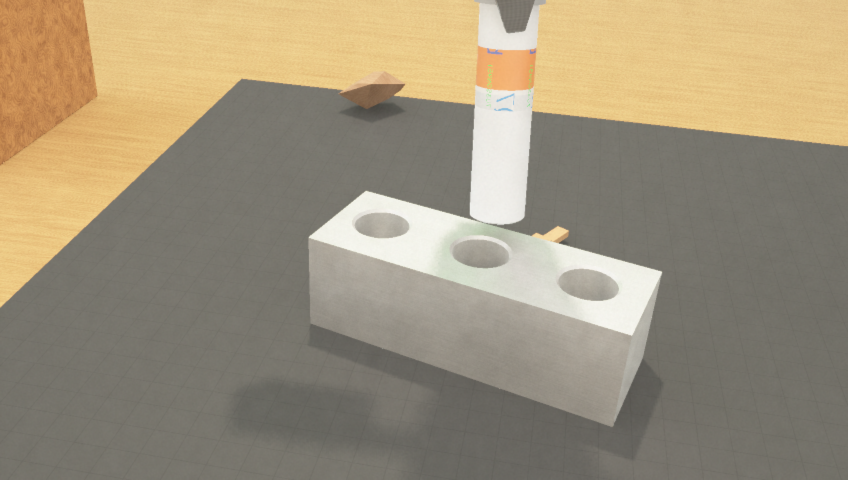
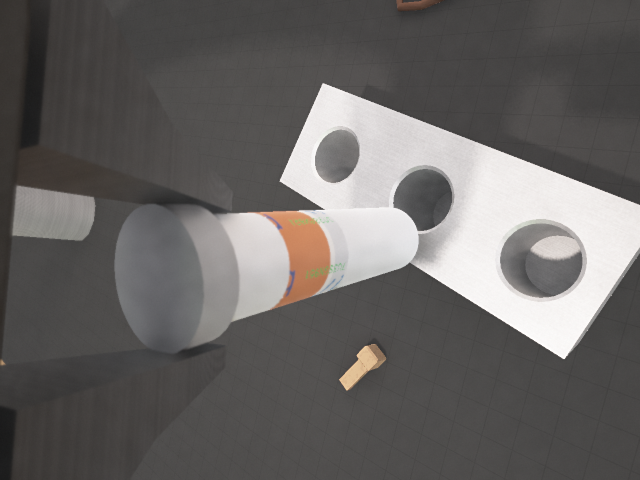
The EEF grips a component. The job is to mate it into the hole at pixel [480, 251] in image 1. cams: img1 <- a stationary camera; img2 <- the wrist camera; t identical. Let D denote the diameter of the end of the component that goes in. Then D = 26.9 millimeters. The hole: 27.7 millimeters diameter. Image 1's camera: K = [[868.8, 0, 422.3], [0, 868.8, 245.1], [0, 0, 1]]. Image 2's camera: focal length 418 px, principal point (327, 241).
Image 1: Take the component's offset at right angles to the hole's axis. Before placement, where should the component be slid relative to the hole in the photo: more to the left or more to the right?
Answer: It should be slid more to the left.

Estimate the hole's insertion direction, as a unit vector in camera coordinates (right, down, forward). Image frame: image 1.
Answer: [-0.05, 0.86, 0.51]

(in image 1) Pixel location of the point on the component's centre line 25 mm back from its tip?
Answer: (499, 167)

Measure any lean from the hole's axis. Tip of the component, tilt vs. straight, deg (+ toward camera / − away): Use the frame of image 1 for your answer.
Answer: 9.4°

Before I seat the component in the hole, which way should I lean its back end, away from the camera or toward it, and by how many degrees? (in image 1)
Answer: Toward the camera, by 9.4 degrees.

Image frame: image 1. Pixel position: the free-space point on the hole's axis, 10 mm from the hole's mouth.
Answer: (482, 233)

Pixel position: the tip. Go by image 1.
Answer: (496, 216)

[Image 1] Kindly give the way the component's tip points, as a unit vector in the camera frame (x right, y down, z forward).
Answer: [-0.03, 0.93, 0.36]

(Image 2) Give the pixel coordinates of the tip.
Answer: (390, 238)

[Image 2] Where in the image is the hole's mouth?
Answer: (420, 199)

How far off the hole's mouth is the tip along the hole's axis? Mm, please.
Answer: 9.6 mm

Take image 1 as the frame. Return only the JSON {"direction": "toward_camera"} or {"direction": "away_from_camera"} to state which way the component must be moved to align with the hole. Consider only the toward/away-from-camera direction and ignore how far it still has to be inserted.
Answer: {"direction": "toward_camera"}

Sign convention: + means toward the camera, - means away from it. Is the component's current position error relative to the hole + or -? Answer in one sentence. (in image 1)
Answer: The error is -.

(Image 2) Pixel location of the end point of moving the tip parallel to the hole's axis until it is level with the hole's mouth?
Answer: (399, 240)

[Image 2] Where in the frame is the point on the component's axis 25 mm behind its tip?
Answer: (360, 243)

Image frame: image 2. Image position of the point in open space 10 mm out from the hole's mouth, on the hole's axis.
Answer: (410, 195)

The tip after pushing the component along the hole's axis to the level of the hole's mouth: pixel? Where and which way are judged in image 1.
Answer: (495, 232)

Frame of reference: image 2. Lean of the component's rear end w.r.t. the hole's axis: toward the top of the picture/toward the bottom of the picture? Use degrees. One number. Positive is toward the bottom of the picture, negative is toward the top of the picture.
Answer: 9.0

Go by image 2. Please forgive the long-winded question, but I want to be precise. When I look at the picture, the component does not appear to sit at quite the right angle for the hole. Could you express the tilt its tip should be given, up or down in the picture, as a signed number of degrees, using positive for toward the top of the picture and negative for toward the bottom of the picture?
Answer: -9.0°
